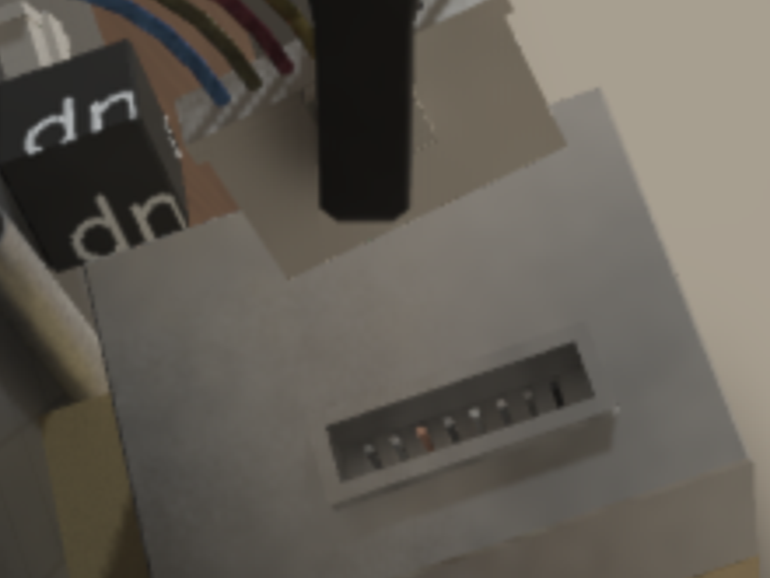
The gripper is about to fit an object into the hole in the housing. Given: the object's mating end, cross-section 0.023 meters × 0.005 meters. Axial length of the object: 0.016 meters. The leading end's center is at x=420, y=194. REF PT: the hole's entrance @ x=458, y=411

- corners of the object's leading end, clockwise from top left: x=277, y=239, x=550, y=108, x=569, y=148, x=289, y=282
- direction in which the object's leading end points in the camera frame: [0.39, 0.69, 0.61]
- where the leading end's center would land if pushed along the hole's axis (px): x=480, y=349
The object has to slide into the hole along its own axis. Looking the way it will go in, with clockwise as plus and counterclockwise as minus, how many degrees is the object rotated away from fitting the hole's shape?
-3.0°
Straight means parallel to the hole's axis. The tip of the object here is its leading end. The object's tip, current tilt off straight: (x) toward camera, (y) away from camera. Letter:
x
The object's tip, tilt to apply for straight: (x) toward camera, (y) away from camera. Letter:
y
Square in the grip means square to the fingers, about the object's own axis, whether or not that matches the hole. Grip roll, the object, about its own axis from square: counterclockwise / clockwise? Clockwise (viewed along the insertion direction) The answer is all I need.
counterclockwise
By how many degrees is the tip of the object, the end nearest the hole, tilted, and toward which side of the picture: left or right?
6.1° to the right
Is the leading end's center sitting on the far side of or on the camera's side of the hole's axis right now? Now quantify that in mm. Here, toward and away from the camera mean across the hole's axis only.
far side, 4.6 mm
